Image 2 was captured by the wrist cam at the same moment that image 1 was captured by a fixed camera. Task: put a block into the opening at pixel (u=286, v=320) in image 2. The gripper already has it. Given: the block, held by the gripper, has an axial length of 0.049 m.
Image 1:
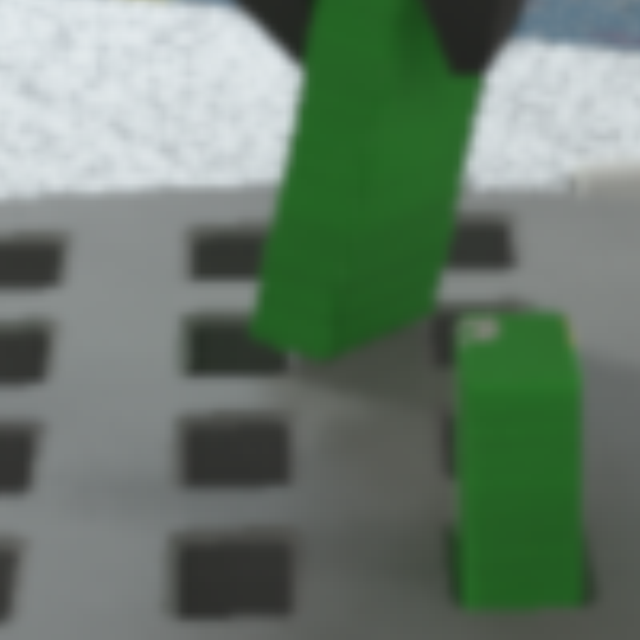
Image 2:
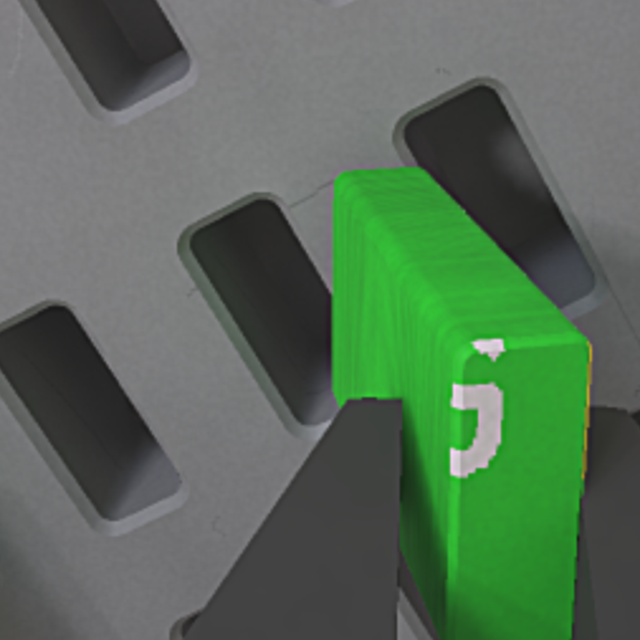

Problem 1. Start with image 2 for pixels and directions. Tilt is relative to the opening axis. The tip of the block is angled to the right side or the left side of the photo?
It is angled to the left side.
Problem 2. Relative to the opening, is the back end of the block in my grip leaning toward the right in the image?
Yes
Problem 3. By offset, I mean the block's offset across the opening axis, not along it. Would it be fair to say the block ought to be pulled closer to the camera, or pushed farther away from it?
pushed
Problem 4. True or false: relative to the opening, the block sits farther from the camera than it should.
False
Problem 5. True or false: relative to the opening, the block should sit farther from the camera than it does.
True
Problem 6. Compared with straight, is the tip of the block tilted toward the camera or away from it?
The tip is tilted 3° away from the camera.
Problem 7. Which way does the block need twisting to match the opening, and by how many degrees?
Counterclockwise, 29°
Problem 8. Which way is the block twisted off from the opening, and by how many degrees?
Clockwise, 29°
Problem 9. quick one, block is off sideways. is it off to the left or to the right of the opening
to the right
